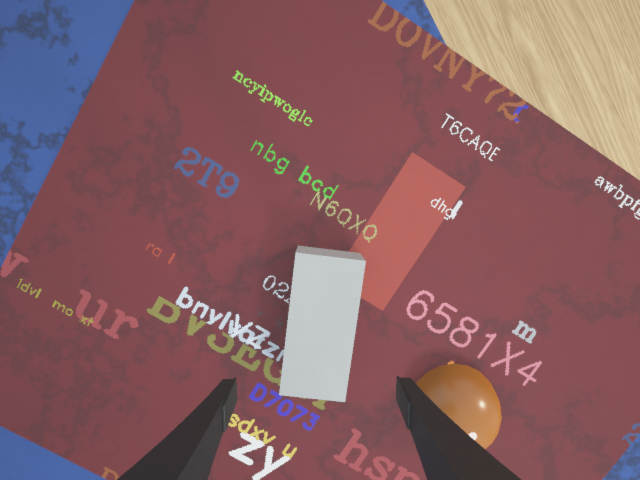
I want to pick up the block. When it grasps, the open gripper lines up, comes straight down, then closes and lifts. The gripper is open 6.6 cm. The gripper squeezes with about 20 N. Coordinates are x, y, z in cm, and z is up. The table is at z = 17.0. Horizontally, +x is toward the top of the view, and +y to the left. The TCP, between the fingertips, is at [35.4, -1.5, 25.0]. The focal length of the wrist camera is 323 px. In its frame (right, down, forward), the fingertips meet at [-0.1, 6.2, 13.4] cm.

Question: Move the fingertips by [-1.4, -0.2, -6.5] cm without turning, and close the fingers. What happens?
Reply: It's held firmly, and lifts cleanly.

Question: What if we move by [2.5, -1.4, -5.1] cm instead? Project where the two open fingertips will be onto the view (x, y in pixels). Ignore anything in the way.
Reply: [282, 292] and [399, 291]

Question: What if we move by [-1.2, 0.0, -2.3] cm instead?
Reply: [249, 383] and [383, 382]

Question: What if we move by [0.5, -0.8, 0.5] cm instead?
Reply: [253, 384] and [418, 382]

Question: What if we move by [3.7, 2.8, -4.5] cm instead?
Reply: [202, 274] and [325, 273]
